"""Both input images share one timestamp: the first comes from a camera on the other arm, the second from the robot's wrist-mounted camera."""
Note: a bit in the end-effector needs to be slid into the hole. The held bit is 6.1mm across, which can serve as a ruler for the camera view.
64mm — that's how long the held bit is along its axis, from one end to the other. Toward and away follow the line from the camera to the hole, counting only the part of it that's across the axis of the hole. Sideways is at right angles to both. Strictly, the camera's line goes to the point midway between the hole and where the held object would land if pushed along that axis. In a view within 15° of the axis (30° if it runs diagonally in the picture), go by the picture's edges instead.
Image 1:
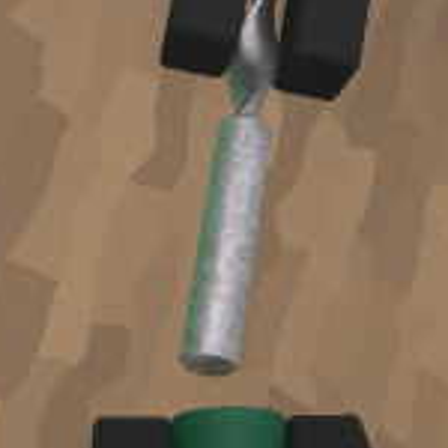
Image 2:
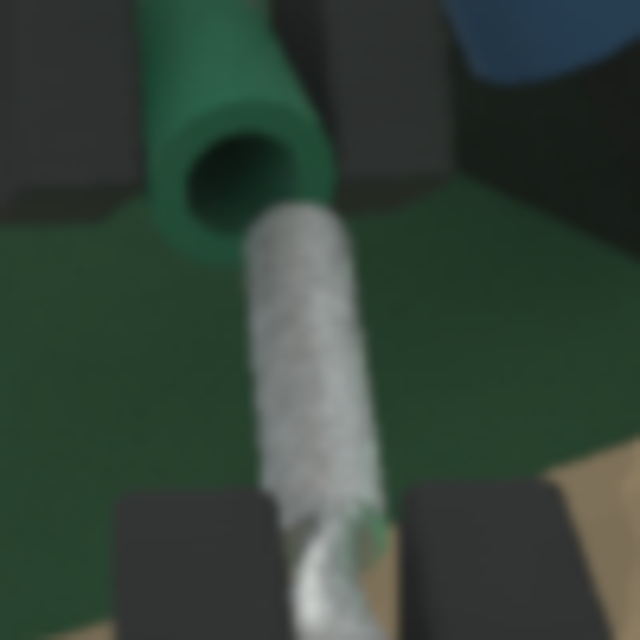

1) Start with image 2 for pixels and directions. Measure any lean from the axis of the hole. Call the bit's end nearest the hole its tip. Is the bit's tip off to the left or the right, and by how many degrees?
The right, 10°
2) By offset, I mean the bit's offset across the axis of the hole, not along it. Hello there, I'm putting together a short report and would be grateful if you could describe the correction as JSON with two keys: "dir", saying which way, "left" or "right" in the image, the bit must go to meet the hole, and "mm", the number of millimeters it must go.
{"dir": "left", "mm": 1.4}
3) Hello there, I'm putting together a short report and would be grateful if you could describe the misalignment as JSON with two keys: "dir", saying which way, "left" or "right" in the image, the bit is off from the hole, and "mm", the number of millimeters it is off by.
{"dir": "right", "mm": 1.4}
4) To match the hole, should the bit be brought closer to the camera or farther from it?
Closer
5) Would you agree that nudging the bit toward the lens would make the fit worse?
No
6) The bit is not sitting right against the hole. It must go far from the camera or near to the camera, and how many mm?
Near to the camera, by 1.7 mm.
